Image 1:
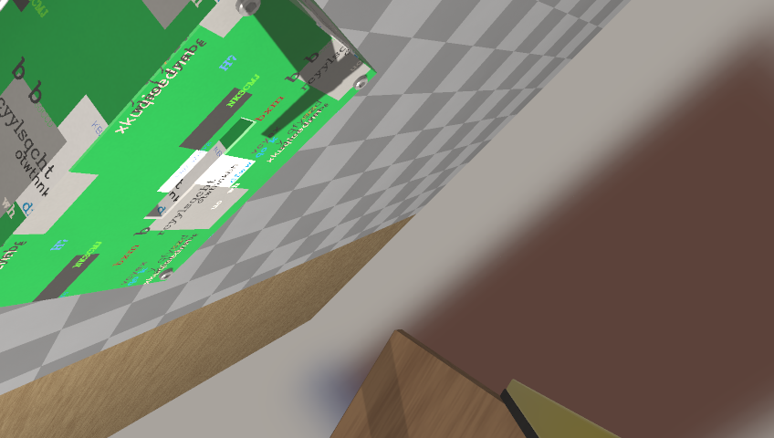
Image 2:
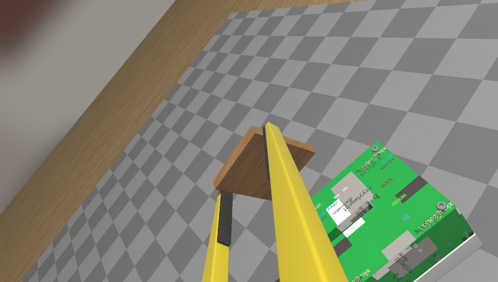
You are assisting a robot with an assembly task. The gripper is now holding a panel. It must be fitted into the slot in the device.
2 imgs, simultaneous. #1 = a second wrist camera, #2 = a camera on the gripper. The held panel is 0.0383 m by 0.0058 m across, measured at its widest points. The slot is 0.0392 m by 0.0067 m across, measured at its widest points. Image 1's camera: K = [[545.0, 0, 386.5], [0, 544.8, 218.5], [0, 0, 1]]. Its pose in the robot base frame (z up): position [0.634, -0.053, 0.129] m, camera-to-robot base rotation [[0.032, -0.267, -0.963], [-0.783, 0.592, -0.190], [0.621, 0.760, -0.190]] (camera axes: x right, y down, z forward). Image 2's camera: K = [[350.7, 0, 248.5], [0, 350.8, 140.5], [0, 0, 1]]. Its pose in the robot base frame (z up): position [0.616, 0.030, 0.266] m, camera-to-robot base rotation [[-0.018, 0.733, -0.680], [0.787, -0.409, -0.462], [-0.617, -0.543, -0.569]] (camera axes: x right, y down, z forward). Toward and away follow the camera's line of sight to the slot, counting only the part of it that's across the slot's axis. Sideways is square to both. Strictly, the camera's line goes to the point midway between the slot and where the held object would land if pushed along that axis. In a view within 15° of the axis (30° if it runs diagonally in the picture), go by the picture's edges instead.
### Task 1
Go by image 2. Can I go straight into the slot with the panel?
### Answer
Not yet. Swing the panel's rear end 20° toward the top of the picture, pivoting on its leading end. Turn it 8° counterclockwise, as seen from its rear end. Shift the panel 0.7 mm toward the top of the picture and 5.7 mm to the far side. Then push it straight in.
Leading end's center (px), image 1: (355, 398)
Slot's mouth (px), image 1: (199, 170)
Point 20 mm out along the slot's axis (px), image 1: (241, 227)
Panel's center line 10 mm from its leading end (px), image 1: (390, 424)
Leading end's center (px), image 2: (292, 174)
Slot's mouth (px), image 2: (347, 222)
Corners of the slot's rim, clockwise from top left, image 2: (323, 237), (367, 200), (373, 206), (328, 244)
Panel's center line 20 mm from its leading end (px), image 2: (264, 166)
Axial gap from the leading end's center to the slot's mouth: 72.8 mm
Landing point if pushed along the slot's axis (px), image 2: (352, 228)
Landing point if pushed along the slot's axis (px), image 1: (185, 169)
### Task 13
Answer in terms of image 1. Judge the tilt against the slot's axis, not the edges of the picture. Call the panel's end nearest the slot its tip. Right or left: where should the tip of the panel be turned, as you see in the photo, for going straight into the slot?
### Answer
right
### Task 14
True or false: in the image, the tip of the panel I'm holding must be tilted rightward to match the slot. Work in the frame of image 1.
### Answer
True
